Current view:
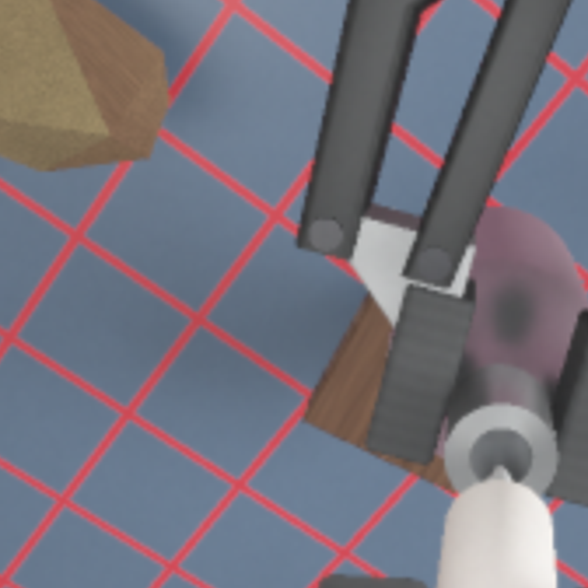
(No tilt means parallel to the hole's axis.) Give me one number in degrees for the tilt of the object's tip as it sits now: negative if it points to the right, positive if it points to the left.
-2°
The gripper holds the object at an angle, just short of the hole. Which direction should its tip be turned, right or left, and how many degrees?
Left, 2 degrees
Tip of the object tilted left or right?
Right
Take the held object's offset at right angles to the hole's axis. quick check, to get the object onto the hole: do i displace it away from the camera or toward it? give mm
toward the camera, 1.4 mm
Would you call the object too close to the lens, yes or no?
No
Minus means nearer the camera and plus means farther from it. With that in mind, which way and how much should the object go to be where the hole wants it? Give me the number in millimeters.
-1.4 mm
